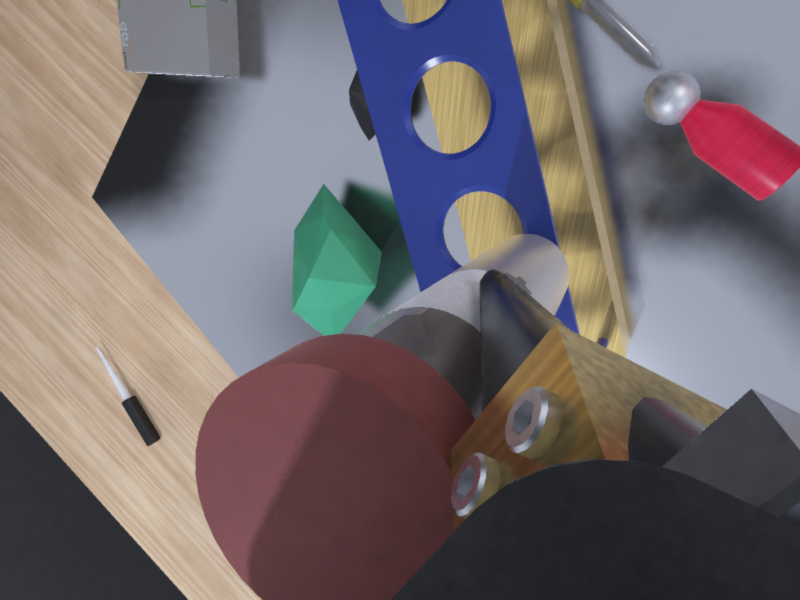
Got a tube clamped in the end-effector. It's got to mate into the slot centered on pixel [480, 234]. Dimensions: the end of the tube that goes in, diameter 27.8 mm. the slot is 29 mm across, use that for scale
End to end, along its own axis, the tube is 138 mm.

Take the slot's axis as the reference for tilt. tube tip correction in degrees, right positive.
5

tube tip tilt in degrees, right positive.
-5

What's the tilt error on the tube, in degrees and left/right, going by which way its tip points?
5° left

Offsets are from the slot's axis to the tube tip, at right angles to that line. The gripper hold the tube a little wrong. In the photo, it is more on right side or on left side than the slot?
Right side

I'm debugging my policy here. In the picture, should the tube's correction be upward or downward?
Upward

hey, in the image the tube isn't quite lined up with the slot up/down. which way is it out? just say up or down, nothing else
down

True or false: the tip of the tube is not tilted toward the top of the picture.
True
